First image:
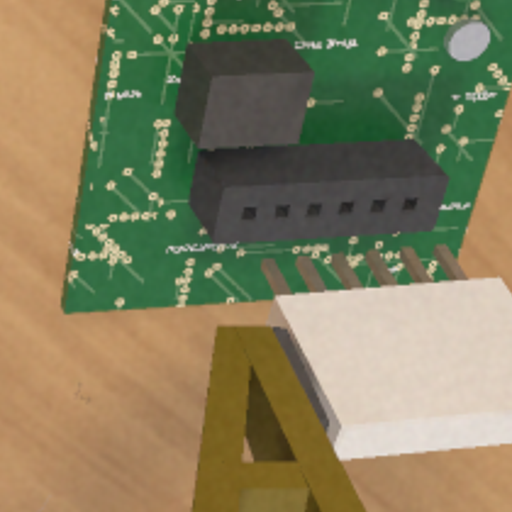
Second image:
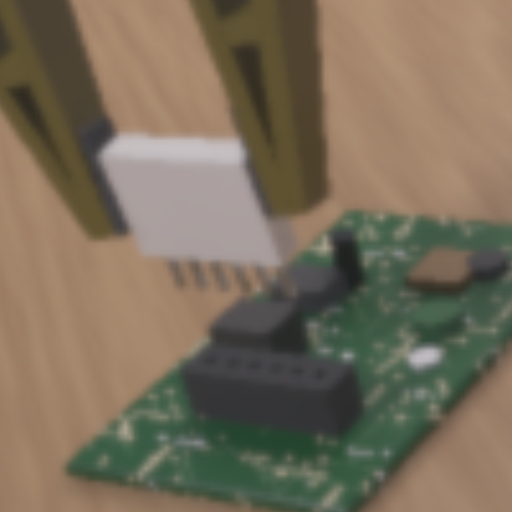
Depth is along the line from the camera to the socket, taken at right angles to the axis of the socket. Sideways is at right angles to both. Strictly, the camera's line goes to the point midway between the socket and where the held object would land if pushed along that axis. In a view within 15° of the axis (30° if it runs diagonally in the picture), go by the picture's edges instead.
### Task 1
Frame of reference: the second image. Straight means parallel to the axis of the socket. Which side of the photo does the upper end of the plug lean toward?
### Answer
The left.
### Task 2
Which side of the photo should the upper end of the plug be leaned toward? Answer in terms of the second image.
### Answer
The right.
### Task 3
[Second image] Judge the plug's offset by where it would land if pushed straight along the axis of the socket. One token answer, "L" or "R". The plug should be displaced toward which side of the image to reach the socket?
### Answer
R
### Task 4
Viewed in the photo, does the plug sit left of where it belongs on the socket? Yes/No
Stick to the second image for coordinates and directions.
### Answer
Yes
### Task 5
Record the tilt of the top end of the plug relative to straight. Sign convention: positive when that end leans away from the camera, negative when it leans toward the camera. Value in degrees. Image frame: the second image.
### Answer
-6°
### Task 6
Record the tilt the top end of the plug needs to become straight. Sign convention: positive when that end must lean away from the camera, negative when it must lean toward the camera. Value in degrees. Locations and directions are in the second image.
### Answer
6°
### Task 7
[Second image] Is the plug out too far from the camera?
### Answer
Yes
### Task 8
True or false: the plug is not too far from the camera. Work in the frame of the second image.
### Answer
False
